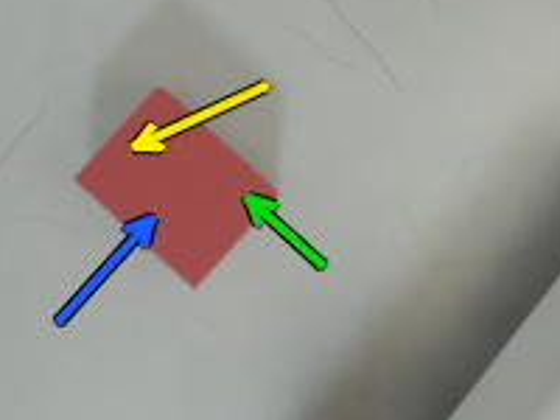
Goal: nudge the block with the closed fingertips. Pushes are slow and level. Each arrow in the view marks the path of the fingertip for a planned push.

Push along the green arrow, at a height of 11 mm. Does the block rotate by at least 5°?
Yes.
